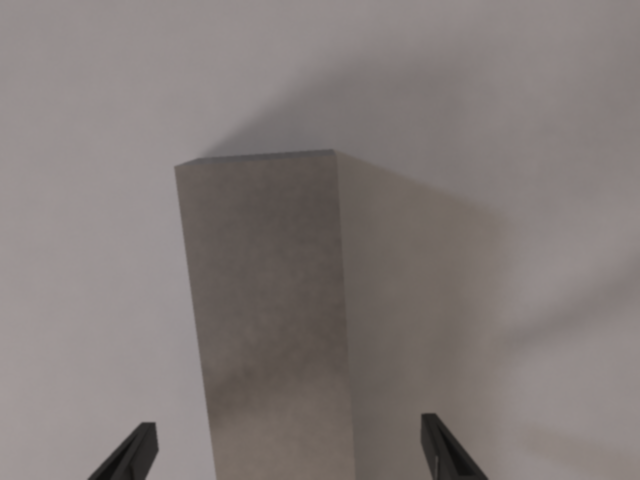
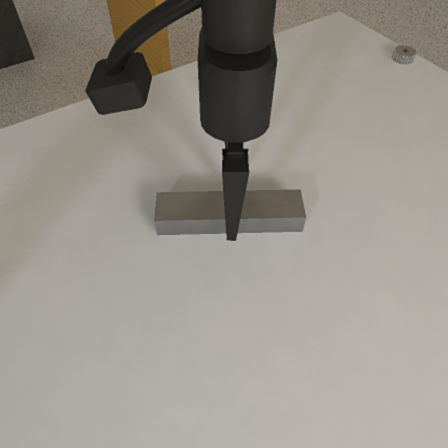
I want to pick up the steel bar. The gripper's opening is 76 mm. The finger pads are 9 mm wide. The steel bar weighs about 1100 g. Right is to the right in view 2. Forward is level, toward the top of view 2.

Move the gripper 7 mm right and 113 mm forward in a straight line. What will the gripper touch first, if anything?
The steel bar
